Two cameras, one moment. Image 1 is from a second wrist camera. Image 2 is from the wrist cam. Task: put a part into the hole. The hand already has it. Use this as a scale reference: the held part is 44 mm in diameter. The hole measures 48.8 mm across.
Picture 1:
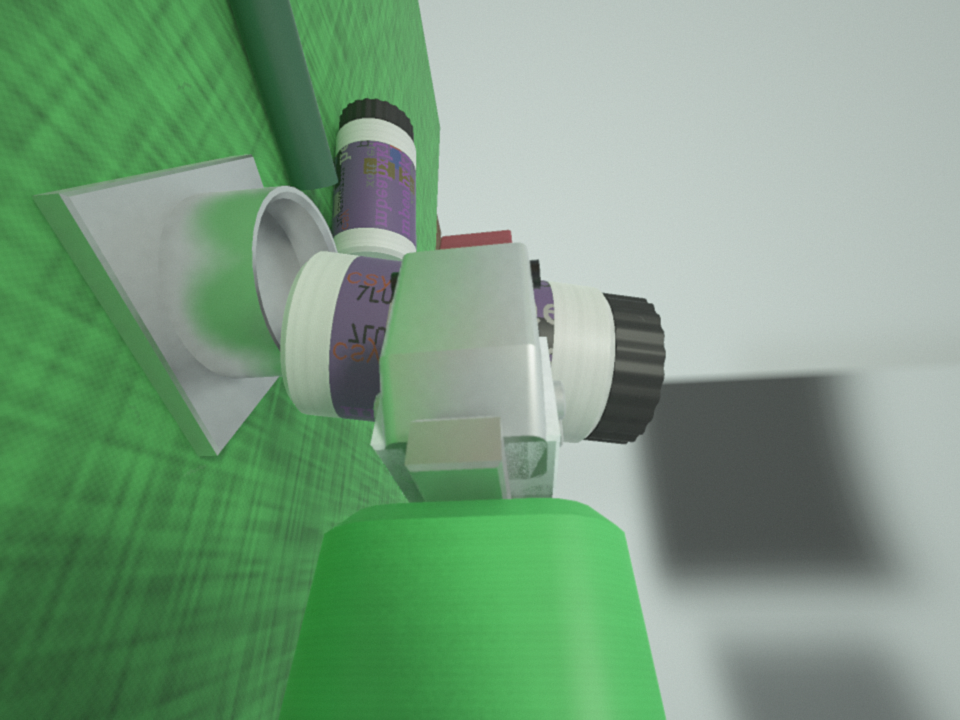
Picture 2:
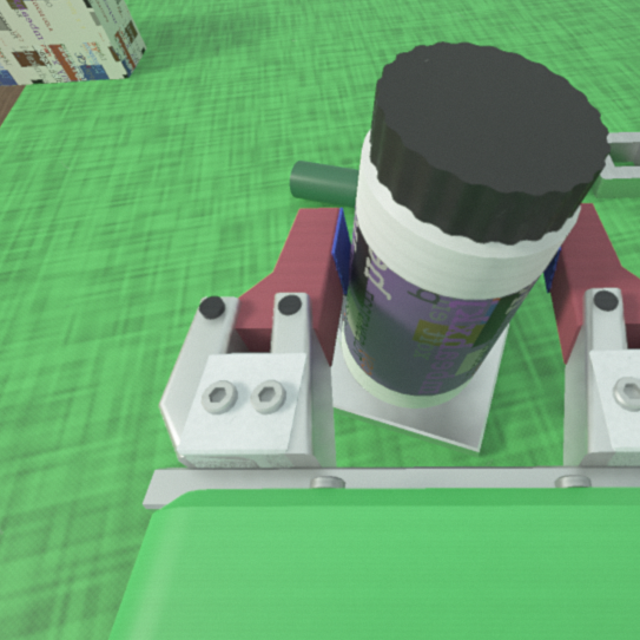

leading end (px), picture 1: [313, 332]
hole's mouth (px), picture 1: [309, 284]
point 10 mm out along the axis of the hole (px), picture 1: [341, 282]
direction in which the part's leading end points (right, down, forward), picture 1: [-0.99, -0.12, -0.06]
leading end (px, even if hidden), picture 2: [411, 342]
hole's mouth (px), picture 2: [409, 302]
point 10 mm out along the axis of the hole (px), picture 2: [408, 285]
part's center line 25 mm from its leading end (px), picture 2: [426, 300]
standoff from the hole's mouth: 6.1 mm
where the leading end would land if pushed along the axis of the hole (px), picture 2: [412, 351]
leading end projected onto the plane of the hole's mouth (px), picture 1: [292, 334]
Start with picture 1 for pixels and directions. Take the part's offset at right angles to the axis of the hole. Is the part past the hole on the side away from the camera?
No
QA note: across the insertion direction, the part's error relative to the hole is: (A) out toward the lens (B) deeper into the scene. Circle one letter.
A
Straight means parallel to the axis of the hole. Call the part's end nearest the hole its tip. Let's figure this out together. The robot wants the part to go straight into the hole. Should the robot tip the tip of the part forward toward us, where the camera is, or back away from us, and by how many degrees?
Back away from us, 5 degrees.
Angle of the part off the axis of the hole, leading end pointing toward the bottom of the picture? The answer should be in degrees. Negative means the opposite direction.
-11
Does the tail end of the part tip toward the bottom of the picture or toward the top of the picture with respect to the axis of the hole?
down
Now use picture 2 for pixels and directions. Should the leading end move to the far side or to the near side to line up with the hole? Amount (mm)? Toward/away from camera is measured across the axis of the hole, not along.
19.6 mm to the far side
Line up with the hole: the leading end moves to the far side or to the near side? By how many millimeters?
19.6 mm to the far side
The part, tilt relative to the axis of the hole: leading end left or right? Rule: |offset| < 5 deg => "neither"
left
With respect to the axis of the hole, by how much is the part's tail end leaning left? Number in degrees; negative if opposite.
-11
